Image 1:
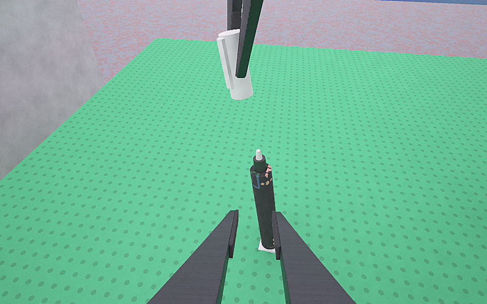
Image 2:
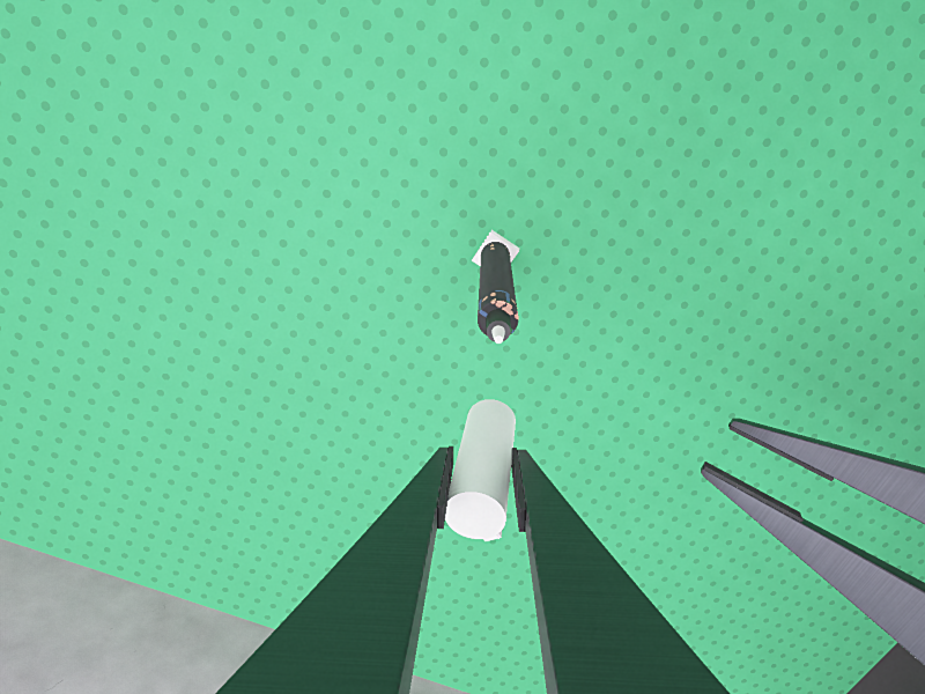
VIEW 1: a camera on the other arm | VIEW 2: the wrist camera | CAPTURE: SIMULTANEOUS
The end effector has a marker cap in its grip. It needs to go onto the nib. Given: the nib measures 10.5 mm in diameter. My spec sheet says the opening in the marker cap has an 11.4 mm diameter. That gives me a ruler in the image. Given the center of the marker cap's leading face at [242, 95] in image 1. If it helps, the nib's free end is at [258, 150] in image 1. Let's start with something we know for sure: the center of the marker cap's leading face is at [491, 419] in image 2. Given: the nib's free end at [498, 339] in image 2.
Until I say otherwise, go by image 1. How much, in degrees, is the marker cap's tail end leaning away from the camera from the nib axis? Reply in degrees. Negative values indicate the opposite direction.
6

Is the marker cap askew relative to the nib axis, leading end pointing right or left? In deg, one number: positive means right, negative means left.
2

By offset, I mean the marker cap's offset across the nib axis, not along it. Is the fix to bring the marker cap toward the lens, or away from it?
Toward the lens, 1 mm.

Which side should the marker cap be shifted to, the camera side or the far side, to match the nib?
The camera side, 1 mm.

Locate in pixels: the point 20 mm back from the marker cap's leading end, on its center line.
[236, 65]

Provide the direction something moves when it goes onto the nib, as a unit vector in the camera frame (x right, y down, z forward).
[0.13, 0.78, 0.62]

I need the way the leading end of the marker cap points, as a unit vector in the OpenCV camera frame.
[0.17, 0.83, 0.53]

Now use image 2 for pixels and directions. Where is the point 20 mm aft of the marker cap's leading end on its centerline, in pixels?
[484, 462]

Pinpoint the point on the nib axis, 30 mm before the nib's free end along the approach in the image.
[500, 378]

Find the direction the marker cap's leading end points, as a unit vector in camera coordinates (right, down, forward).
[0.15, -0.44, 0.89]

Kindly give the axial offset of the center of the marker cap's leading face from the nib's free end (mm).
46

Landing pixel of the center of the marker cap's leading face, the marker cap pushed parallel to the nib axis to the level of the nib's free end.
[491, 351]

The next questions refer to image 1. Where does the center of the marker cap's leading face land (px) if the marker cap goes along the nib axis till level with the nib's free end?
[250, 150]

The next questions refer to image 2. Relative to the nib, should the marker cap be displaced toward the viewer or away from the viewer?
Toward the viewer

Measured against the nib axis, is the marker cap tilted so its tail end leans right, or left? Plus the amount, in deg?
6° left

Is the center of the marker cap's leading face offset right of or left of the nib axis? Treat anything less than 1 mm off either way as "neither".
Left
